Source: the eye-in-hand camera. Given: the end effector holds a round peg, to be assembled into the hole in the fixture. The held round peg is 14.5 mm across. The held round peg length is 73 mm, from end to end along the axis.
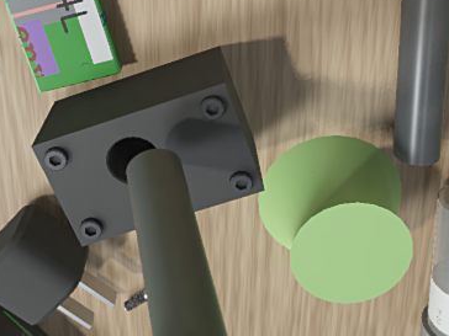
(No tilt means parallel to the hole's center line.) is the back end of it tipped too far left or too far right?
right

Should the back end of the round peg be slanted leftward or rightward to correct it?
It should be slanted leftward.

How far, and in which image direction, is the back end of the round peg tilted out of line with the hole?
14° to the right

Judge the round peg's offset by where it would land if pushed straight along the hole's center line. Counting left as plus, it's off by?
-5.7 mm

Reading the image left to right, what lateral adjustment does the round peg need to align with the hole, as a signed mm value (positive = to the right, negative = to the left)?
-5.7 mm

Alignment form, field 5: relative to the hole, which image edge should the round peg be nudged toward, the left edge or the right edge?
Left edge

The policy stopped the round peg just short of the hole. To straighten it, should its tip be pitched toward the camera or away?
Its tip should be pitched away from the camera.

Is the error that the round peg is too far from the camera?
No

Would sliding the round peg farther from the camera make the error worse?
No

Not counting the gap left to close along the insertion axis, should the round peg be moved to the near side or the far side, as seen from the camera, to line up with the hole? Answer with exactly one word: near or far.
far
